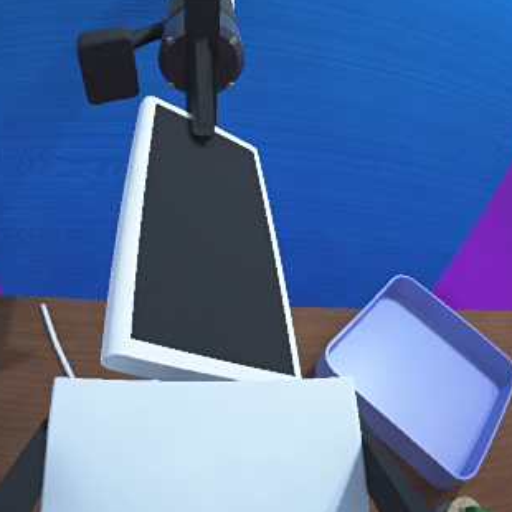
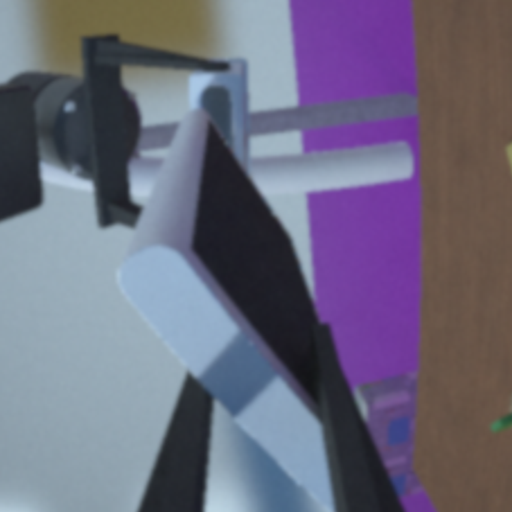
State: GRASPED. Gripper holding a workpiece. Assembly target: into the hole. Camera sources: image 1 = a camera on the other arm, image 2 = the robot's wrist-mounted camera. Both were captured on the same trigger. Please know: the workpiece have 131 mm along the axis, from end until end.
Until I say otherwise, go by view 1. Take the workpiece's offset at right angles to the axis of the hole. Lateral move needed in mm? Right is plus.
-2.9 mm

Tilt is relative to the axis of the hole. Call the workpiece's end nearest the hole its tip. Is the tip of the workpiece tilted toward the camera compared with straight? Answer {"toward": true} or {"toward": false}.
{"toward": true}

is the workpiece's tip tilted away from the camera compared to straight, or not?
no

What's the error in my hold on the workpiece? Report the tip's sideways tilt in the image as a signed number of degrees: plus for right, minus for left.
2°

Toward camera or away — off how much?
7.6 mm away from the camera.

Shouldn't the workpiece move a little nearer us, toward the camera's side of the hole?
Yes

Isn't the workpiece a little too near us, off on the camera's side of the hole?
No
